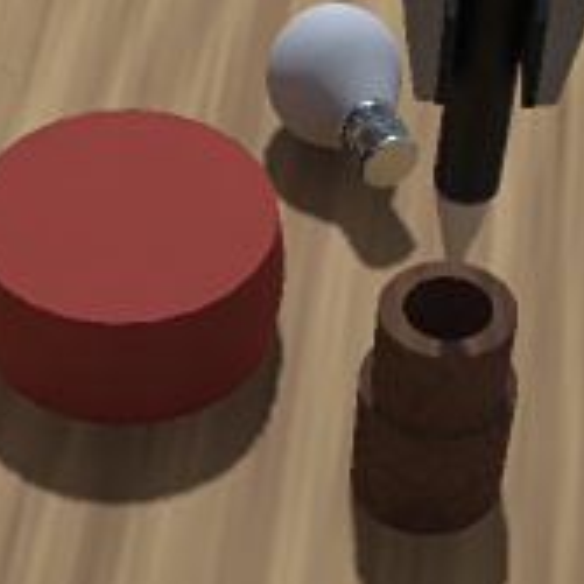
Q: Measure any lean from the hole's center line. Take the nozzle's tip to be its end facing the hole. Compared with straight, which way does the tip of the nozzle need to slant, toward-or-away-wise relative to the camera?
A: Away from the camera
